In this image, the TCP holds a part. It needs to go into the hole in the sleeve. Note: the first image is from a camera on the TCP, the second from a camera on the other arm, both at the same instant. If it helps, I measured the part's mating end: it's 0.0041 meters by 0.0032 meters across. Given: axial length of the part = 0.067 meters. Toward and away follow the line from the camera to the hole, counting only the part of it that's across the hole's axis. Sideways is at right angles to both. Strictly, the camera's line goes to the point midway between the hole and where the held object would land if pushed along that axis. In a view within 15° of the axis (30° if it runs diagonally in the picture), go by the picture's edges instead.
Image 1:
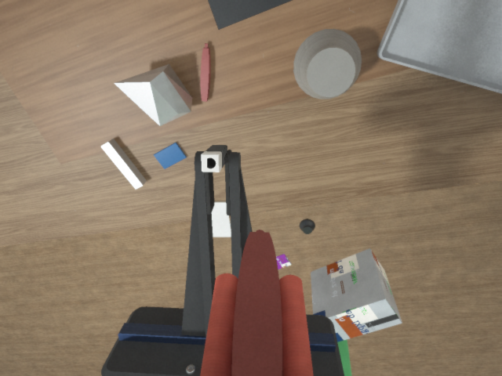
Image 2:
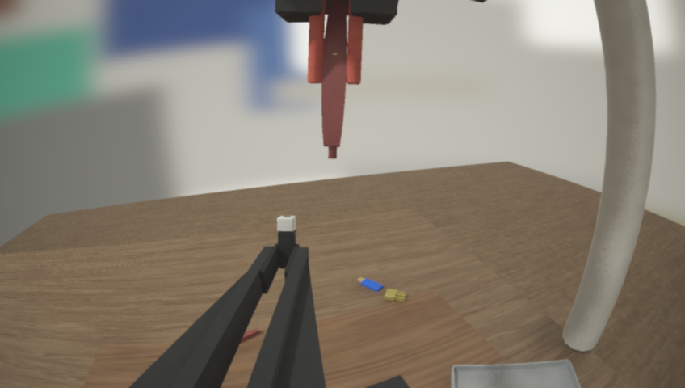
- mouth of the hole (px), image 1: (210, 163)
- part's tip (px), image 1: (259, 235)
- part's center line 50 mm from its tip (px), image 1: (257, 352)
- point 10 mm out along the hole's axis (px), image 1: (205, 169)
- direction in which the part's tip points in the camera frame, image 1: [0.02, -0.28, 0.96]
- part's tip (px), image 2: (331, 158)
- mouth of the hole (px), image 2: (286, 216)
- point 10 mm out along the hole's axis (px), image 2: (286, 195)
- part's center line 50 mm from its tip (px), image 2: (336, 38)
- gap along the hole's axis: 25.4 mm
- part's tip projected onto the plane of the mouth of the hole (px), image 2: (331, 223)
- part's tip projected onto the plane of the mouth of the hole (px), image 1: (262, 208)

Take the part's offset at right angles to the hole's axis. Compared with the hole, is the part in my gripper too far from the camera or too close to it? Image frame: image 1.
It's too far from the camera.

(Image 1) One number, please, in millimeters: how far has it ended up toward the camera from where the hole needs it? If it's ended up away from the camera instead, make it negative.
-9.9 mm

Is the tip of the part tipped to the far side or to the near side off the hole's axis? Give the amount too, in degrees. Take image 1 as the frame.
far side, 1 degree

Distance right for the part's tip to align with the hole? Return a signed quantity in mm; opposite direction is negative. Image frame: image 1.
-26.4

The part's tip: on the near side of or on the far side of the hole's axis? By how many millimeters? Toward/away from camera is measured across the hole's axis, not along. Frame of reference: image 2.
near side, 20.9 mm

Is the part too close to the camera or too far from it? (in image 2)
Too close

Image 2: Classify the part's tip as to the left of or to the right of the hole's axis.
right
